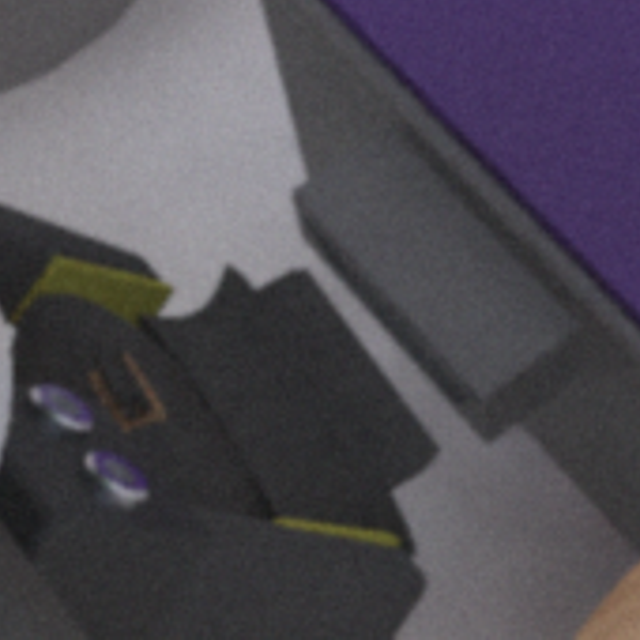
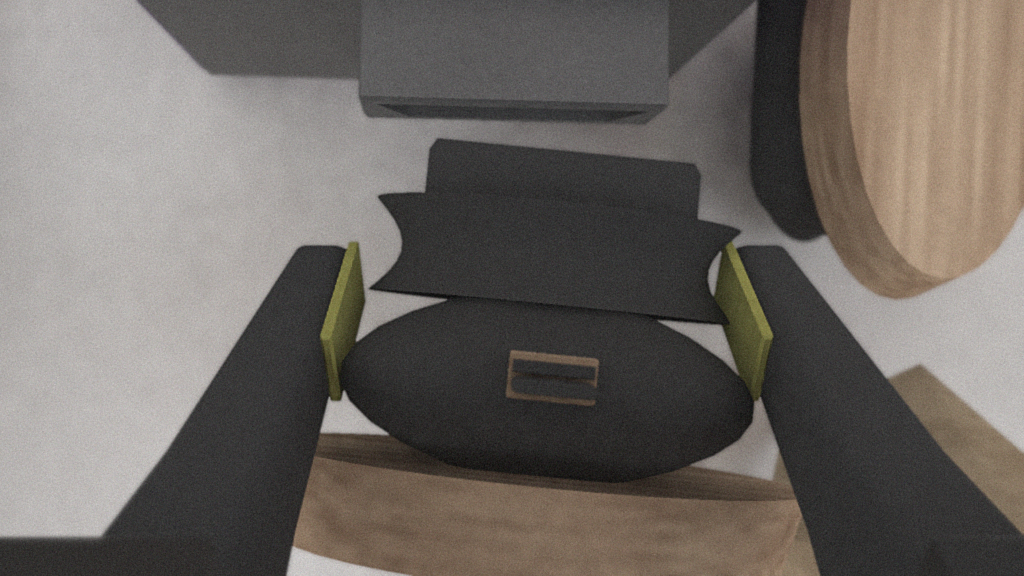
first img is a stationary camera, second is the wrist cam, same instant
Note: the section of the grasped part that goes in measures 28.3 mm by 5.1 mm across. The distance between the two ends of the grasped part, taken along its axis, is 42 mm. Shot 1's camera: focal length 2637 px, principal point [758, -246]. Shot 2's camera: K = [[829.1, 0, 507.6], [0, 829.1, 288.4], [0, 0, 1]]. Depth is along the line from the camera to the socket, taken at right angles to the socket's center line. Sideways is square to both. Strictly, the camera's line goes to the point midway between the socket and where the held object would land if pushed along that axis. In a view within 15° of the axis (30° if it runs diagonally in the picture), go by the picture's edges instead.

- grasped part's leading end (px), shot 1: [375, 371]
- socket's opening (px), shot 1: [385, 316]
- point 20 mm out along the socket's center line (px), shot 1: [215, 437]
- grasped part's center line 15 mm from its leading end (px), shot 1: [237, 451]
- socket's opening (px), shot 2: [512, 113]
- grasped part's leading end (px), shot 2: [564, 155]
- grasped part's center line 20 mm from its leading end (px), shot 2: [546, 342]
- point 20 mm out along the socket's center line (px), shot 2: [511, 298]
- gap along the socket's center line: 4.7 mm
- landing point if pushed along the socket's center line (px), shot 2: [564, 110]
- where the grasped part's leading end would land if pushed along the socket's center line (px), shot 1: [415, 342]

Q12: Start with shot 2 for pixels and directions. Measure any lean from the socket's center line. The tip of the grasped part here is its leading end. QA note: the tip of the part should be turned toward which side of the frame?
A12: Left

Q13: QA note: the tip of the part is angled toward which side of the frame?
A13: Right

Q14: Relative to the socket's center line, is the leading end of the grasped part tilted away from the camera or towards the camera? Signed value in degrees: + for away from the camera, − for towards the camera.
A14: 3

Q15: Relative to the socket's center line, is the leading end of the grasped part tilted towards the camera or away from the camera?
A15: away

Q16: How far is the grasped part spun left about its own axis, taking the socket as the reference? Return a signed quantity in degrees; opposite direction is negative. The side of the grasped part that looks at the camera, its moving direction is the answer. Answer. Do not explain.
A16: 6

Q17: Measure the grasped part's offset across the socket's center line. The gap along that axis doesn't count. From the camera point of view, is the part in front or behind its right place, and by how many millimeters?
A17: In front, 1.1 mm

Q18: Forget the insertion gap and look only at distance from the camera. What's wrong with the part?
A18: Too close to the camera.
